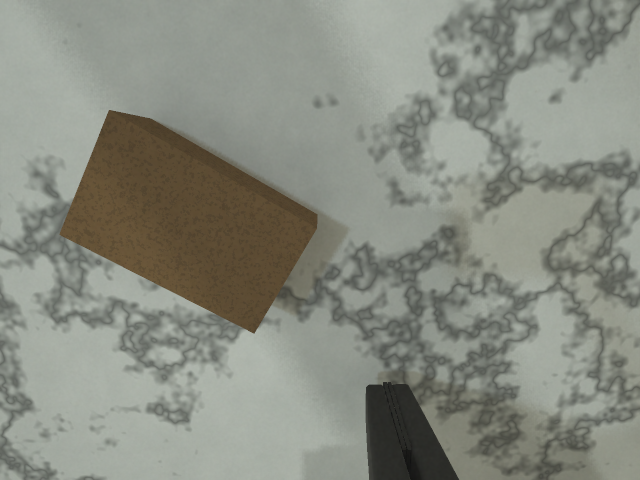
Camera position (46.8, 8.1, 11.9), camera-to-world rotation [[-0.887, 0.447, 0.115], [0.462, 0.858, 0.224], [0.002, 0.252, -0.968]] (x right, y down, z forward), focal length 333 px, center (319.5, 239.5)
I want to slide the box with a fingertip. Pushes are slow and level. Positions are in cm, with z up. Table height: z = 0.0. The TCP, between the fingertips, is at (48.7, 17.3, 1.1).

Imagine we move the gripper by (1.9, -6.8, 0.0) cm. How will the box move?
It slides along with almost no turn.

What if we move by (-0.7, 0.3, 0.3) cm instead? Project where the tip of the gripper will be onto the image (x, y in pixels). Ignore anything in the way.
(408, 400)

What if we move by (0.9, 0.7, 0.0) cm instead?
(373, 420)
